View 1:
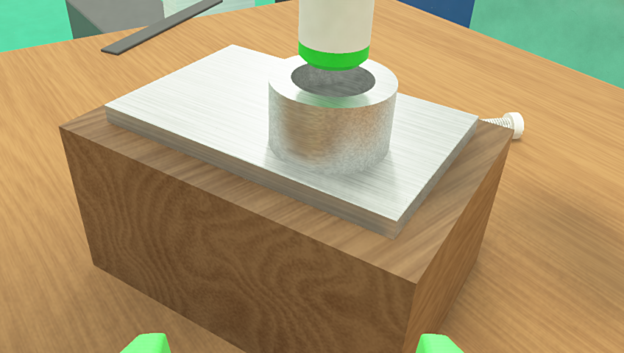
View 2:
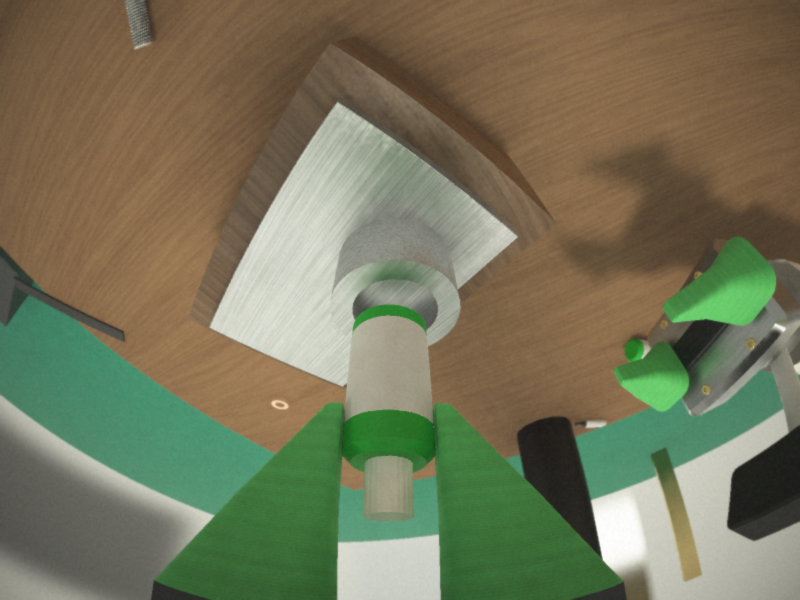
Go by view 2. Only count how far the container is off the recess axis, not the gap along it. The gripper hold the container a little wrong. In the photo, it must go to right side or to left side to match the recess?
Right side
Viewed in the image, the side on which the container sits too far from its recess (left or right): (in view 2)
Left
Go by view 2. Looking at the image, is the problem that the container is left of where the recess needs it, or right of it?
It's left of it.
